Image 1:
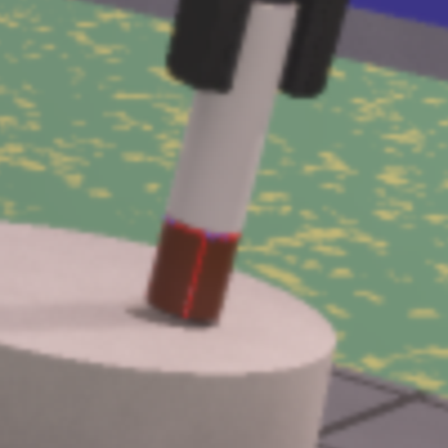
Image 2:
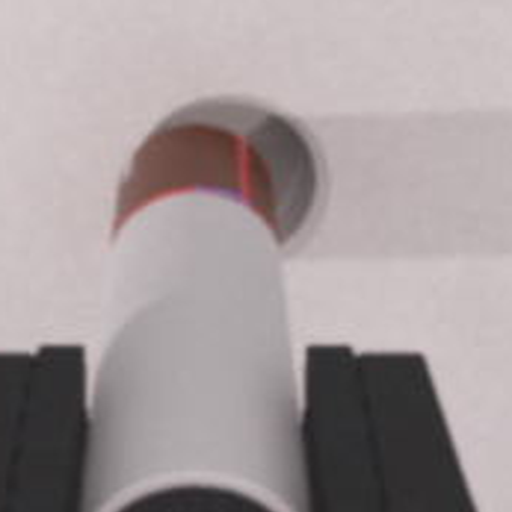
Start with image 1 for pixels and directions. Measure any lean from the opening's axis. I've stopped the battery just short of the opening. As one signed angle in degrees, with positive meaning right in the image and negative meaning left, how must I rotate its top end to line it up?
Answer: -3°
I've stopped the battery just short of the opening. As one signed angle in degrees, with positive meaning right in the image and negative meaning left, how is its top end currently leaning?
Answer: 3°
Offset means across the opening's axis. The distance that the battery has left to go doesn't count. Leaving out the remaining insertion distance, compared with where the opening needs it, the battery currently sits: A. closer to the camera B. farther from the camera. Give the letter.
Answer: B
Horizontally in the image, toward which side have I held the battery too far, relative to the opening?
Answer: The right.
